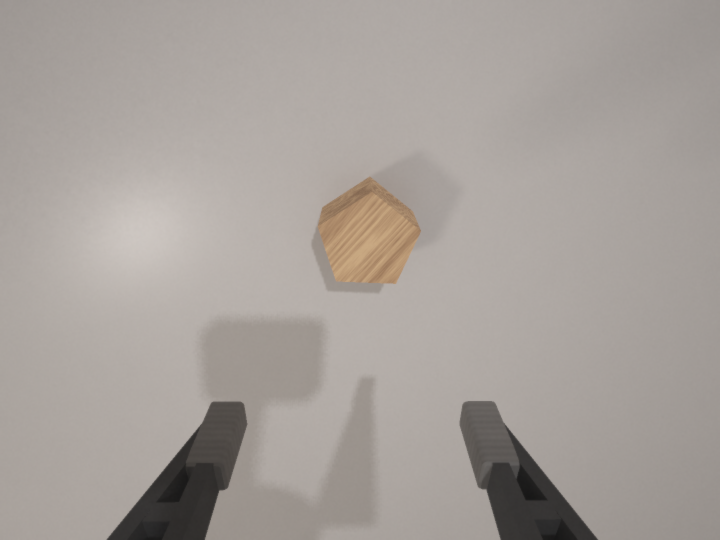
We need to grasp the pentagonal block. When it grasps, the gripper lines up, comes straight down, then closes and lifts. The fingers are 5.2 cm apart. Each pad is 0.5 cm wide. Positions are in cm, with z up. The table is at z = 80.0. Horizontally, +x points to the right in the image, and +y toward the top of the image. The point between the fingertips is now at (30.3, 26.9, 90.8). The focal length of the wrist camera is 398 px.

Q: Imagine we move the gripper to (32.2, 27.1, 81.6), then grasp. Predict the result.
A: A finger hits the pentagonal block on the way in.

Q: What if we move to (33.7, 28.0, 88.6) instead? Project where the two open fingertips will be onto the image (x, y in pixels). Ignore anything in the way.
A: (380, 323) and (565, 323)
